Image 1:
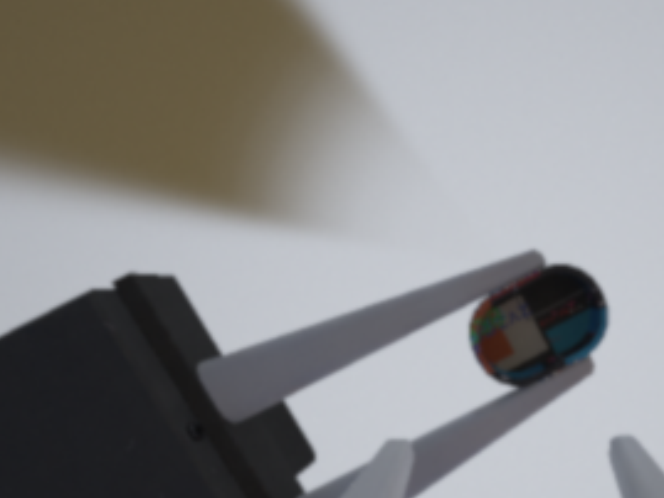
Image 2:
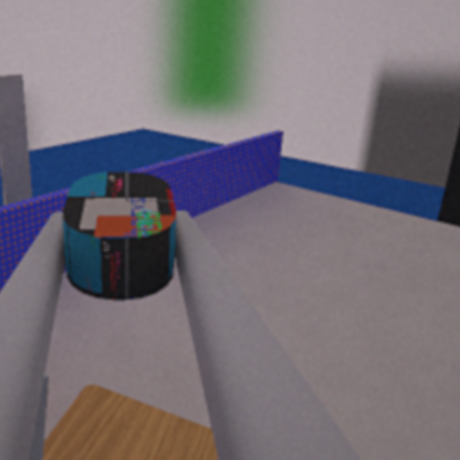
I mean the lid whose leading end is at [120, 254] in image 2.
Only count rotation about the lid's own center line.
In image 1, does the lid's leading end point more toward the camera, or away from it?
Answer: toward
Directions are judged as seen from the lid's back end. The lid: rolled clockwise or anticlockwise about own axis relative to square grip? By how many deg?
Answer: clockwise, 1 degree
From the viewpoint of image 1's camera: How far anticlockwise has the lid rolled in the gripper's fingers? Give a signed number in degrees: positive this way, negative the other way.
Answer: 1
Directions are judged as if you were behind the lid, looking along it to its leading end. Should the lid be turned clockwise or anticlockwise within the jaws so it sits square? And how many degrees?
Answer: anticlockwise, 1 degree
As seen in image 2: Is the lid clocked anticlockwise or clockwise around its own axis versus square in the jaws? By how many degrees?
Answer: clockwise, 1 degree
